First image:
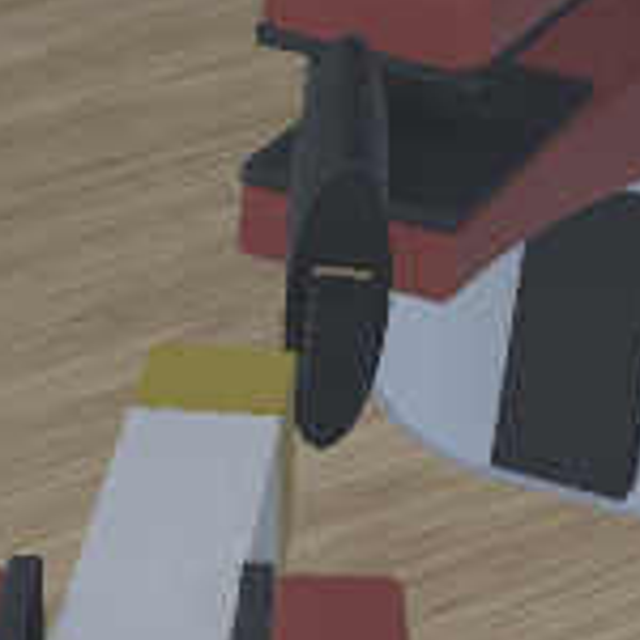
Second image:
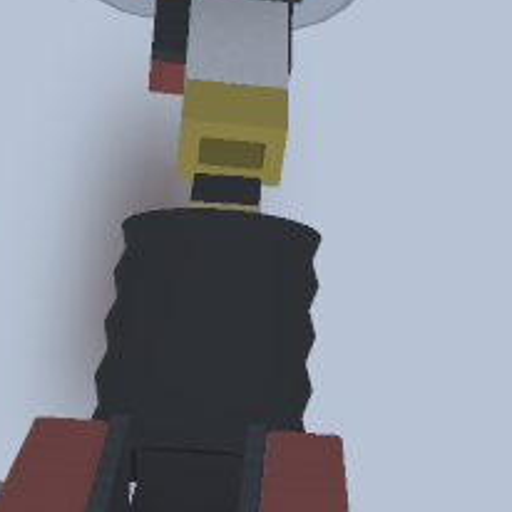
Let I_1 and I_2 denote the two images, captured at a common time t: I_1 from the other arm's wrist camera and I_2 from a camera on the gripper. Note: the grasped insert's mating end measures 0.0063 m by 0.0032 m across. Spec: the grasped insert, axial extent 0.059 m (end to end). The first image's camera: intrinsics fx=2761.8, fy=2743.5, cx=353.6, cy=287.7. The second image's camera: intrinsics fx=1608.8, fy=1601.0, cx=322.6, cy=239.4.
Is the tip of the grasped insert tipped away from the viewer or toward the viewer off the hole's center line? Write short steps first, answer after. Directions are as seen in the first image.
Tip at [336, 353]
30 mm back along its center line: [338, 163]
If it were straight, that would be at [379, 145]
The difference has a component of 25.7 px away from the viewer
At about 13.88 px/mm, that's 25.7 / 13.88 = 1.9 mm
Its tail end leans asin(1.9 / 30) = 4° that way, so its tip points toward the viewer
Final answer: Toward
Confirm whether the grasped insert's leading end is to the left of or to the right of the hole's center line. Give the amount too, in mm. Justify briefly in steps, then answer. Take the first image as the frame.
Tip at [336, 353], hole at [223, 436]
Gap along the axis ≈ 11.3 mm
Pushed straight in, it lands at [316, 451]
Its miss has a component of 94.5 px to the right
Scale that way ≈ 19.17 px/mm
Offset = 94.5 / 19.17 = 4.9 mm
Final answer: 4.9 mm right
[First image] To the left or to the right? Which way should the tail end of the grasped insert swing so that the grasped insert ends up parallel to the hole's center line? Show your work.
Tip at [336, 353]
30 mm back along its center line: [338, 163]
If it were straight, that would be at [379, 145]
The difference has a component of 35.7 px to the left
At about 15.23 px/mm, that's 35.7 / 15.23 = 2.3 mm
Its tail end leans asin(2.3 / 30) = 4° that way, so its tip points to the right
Final answer: Right
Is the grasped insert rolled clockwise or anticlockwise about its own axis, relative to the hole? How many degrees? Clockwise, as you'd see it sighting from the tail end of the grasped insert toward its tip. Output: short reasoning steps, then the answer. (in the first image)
Across its tip, its midline runs from [308, 350] to [365, 356]
Matched to the hole, that would run from [308, 352] to [365, 354]
So it's rolled about 5° anticlockwise
Final answer: 5° anticlockwise
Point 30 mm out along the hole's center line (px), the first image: [286, 203]
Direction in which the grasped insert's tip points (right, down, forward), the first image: [0.00, 0.40, -0.92]
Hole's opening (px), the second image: [231, 153]
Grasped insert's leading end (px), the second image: [227, 186]
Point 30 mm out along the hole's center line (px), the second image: [221, 367]
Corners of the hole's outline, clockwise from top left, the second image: [200, 136], [266, 143], [262, 170], [197, 164]
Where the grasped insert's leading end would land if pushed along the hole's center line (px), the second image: [230, 114]
